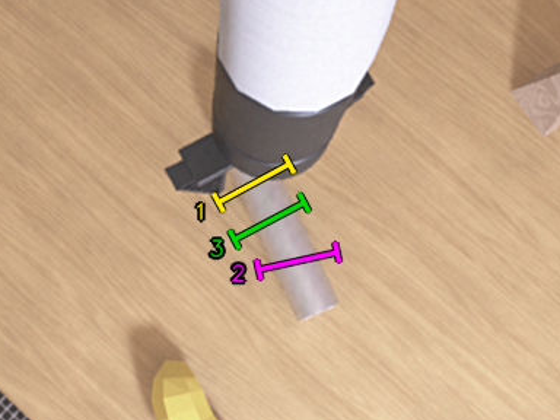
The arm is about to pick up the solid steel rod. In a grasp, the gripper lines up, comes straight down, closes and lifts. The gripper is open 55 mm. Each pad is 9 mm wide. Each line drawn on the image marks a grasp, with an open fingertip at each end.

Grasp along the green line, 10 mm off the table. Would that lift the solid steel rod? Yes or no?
Yes
